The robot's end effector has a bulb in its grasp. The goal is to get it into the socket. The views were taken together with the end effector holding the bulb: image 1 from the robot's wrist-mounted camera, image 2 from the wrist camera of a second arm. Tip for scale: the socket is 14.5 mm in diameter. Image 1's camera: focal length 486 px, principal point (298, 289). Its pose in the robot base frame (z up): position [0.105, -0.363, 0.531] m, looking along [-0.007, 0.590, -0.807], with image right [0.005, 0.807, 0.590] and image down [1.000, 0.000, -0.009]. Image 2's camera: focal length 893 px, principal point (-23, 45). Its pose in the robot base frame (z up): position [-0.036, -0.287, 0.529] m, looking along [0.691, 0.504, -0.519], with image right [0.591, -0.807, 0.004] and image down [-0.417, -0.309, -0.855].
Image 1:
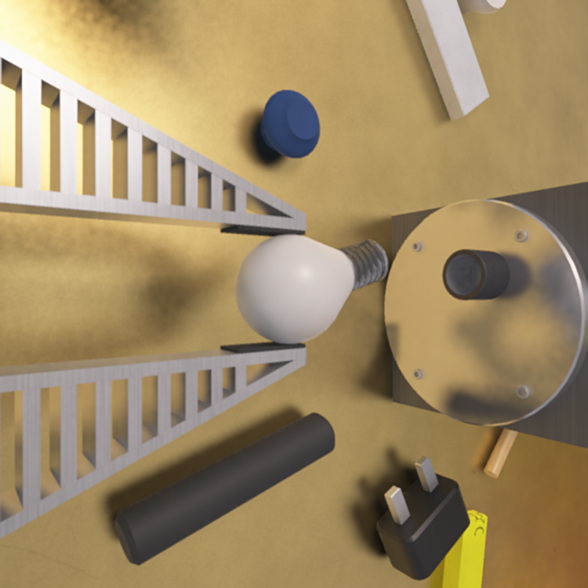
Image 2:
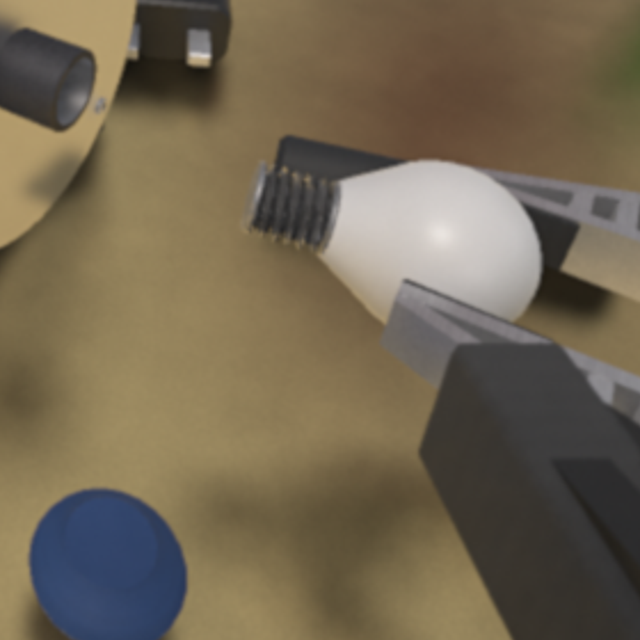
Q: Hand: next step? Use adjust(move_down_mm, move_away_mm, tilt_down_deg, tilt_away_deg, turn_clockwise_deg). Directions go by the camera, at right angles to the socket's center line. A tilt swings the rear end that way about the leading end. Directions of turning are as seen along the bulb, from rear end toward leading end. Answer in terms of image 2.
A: adjust(-6.1, 0.3, 6, -17, 0)
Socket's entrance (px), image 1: (462, 274)
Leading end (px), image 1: (374, 260)
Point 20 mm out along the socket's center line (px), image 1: (426, 273)
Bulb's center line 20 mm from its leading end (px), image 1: (323, 277)
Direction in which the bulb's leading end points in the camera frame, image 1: [0.83, -0.29, 0.48]
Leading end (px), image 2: (250, 195)
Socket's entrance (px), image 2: (75, 91)
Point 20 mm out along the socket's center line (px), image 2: (164, 126)
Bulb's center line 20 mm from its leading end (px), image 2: (364, 229)
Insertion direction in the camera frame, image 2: [-0.81, -0.31, 0.50]
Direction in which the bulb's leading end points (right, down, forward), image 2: [-0.94, -0.26, 0.23]
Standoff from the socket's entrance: 39.8 mm
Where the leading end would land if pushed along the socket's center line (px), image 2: (63, 119)
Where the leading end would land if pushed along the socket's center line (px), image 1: (452, 264)
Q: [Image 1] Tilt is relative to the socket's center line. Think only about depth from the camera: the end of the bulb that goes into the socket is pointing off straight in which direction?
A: Toward the camera
